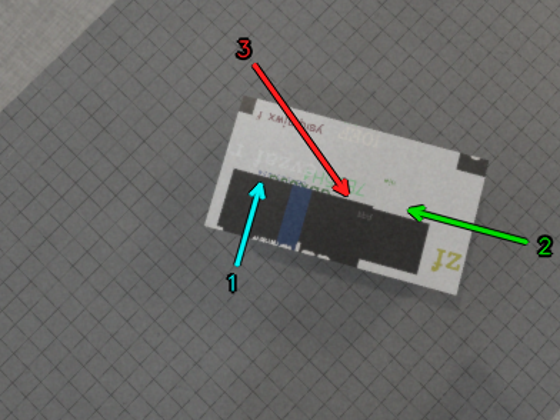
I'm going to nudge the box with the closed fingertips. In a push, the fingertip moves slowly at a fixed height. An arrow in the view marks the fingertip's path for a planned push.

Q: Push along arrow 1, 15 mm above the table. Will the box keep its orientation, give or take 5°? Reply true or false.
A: false

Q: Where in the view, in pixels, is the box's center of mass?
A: (348, 193)

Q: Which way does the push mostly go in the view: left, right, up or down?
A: up

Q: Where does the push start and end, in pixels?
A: From (237, 264) to (260, 184)
